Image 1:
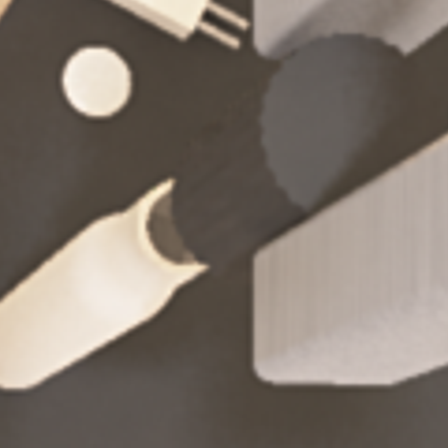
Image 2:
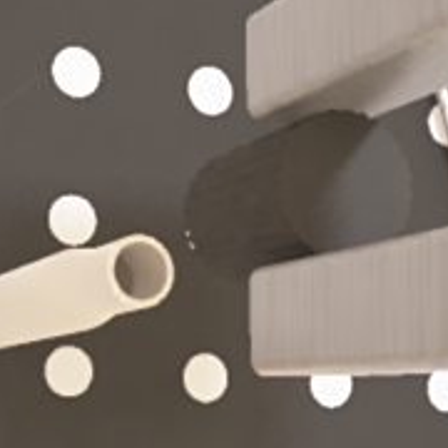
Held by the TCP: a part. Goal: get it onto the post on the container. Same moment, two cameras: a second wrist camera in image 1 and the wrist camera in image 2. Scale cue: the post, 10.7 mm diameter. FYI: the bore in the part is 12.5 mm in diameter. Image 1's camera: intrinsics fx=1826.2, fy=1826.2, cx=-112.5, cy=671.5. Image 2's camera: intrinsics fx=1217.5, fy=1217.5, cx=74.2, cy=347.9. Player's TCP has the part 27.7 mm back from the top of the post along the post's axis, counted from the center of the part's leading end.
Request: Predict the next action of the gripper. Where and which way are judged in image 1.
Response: Shift the part 2 mm right and 4 mm toward the top of the picture. Then push it straight on.
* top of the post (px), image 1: (183, 226)
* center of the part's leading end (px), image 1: (251, 200)
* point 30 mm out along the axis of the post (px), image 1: (279, 158)
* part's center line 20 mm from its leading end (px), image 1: (334, 142)
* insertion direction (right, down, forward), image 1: [-0.15, -0.02, 0.99]
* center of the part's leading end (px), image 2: (243, 216)
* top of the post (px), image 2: (140, 271)
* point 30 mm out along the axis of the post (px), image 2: (239, 241)
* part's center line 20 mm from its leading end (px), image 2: (327, 191)
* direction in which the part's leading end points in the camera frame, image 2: [-0.34, 0.04, 0.94]
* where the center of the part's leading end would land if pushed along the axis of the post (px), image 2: (152, 247)
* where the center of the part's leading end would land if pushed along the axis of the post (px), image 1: (166, 257)

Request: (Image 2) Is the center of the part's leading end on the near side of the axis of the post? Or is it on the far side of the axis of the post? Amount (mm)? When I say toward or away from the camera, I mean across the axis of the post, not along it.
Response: far side, 3 mm

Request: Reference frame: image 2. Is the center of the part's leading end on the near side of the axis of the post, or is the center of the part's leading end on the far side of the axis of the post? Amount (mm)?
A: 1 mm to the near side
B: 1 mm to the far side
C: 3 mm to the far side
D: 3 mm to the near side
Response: C
